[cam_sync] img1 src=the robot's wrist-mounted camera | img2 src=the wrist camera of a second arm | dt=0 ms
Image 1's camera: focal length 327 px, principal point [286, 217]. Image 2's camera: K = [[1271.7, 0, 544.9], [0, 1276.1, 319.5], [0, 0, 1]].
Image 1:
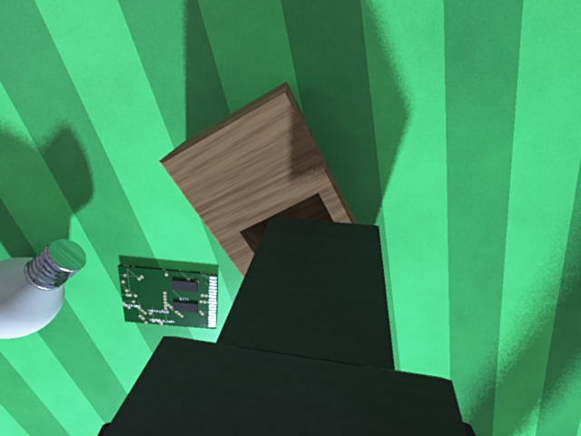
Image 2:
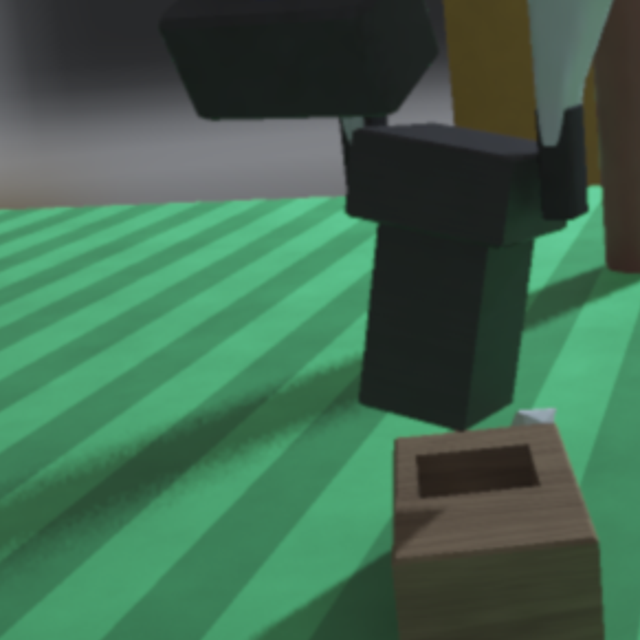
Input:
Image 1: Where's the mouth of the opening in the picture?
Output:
[298, 247]
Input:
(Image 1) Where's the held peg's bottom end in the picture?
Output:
[321, 261]
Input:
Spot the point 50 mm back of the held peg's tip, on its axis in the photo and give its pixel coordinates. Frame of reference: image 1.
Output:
[296, 431]
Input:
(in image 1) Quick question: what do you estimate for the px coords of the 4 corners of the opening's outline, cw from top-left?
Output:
[239, 231], [318, 192], [355, 261], [281, 293]
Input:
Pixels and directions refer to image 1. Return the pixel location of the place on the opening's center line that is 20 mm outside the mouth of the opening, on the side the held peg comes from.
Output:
[300, 279]
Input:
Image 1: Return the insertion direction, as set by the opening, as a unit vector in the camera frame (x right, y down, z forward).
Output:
[0.00, -0.43, 0.90]
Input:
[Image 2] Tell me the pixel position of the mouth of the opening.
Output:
[475, 470]
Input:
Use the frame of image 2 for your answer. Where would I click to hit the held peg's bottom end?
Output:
[437, 406]
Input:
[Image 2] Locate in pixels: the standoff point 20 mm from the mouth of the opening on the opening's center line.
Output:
[469, 400]
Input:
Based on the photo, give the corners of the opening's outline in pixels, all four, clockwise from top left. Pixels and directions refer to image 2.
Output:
[415, 455], [528, 443], [540, 486], [417, 499]
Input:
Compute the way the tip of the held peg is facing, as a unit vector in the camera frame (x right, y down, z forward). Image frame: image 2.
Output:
[-0.14, 0.96, 0.24]
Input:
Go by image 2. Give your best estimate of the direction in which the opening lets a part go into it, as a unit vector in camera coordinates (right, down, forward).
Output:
[0.07, 0.96, 0.26]
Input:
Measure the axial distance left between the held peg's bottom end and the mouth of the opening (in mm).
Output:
20.3 mm
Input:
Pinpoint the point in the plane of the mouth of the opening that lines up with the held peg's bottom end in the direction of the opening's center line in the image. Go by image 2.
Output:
[443, 477]
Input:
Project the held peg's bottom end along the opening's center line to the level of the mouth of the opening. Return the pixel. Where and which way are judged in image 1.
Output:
[315, 230]
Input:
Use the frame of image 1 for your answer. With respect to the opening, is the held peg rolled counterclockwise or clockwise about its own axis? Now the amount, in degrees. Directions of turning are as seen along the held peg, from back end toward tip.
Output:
clockwise, 28°
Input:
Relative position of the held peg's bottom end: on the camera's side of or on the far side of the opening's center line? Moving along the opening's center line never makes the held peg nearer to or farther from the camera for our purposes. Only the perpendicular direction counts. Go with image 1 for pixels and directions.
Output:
camera's side
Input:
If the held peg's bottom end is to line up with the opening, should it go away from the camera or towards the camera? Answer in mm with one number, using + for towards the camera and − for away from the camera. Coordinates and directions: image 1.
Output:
-6.1
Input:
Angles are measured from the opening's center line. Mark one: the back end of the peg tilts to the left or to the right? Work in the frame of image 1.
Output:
left
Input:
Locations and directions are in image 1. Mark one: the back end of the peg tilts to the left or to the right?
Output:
left
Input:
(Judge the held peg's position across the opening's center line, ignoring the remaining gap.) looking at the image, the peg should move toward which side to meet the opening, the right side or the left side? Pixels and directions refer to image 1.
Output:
the left side
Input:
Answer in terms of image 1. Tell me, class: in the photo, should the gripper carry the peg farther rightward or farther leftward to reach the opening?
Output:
It should carry it farther leftward.
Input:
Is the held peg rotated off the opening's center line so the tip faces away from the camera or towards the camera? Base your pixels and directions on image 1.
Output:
towards
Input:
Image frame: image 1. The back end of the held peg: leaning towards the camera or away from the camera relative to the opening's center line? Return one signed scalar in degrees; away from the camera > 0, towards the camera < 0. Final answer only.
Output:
4
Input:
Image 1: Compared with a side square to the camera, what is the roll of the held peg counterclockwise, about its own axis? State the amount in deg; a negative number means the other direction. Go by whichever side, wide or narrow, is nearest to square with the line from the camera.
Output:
4
